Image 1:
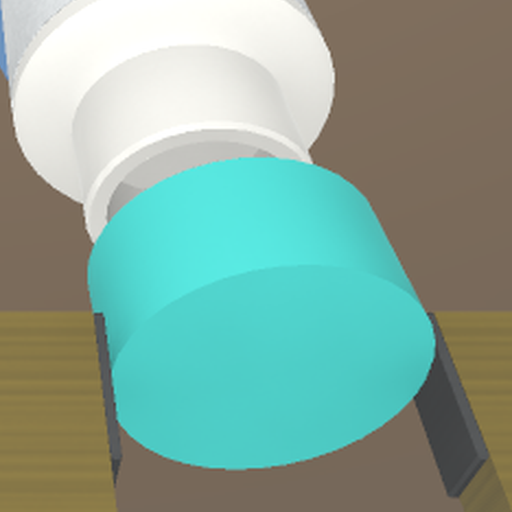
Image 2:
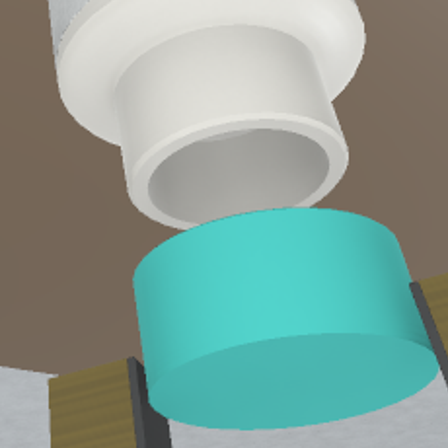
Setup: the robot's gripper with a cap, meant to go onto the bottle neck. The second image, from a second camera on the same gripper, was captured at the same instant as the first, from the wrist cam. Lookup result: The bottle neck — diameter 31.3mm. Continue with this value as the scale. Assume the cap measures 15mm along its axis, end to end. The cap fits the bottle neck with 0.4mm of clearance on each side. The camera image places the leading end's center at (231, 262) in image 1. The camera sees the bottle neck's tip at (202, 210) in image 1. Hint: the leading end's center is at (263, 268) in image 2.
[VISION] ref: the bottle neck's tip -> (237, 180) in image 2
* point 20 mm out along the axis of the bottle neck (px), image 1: (240, 343)
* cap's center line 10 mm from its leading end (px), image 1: (256, 332)
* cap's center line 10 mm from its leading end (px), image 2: (280, 343)
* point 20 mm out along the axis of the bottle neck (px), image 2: (273, 318)
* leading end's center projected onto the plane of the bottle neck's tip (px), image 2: (243, 193)
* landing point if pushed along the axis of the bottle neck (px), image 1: (209, 189)
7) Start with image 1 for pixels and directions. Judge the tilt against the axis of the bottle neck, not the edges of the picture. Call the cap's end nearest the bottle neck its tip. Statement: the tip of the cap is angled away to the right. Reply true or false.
false
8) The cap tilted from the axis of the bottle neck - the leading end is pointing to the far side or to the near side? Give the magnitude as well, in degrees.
far side, 1°
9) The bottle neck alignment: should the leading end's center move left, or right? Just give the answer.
left
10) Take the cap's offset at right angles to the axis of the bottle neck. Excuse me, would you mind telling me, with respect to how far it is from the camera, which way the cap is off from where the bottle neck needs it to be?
Too near the camera
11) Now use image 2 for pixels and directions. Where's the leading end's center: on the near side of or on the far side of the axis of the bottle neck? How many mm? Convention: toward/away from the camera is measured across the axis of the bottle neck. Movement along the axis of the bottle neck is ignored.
far side, 4.0 mm
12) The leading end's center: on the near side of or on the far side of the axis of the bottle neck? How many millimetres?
far side, 4.0 mm
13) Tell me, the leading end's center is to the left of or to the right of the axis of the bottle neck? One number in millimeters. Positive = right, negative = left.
0.4
